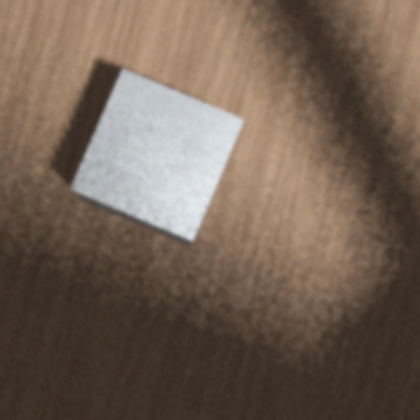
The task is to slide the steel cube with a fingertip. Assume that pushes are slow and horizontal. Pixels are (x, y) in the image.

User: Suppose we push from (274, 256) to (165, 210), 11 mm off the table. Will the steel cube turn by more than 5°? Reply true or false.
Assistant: true
